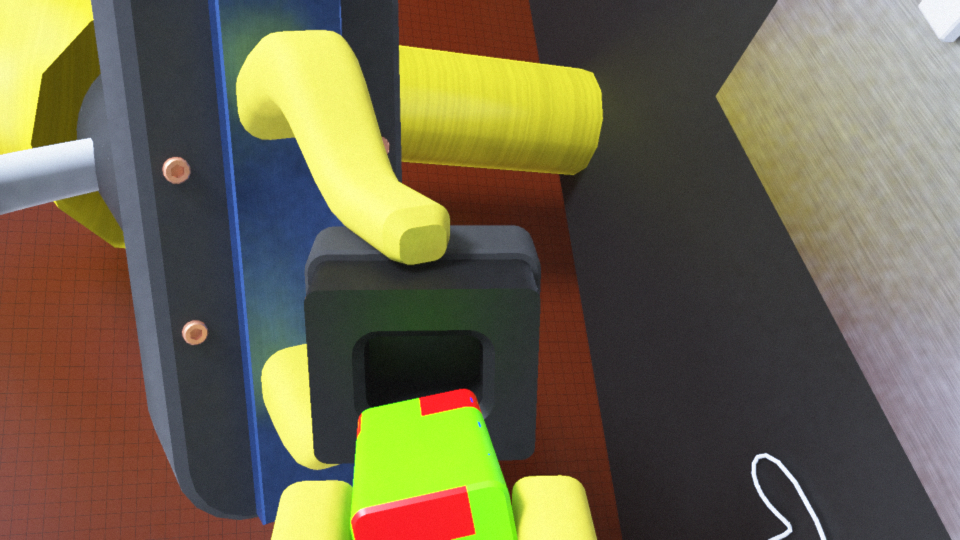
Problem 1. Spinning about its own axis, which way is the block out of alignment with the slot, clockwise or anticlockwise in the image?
It's out anticlockwise.
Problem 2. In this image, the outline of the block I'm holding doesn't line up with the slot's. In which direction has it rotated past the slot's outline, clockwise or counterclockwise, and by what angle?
Counterclockwise, 10.2°.
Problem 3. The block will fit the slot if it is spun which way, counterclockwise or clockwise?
clockwise
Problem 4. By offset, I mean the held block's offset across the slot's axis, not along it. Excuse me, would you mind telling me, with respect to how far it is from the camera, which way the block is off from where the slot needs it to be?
Too far from the camera
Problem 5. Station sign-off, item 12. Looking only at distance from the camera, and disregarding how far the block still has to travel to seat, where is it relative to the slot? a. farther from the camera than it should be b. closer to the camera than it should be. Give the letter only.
a
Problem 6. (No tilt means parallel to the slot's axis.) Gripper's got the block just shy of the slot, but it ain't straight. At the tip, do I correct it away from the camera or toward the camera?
Toward
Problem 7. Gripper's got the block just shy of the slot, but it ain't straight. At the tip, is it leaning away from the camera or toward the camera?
Away
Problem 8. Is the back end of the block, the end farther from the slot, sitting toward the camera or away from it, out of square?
Toward the camera
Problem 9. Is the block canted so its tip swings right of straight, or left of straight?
Left
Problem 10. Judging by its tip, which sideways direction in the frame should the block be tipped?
Right
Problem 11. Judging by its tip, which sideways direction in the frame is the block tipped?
Left
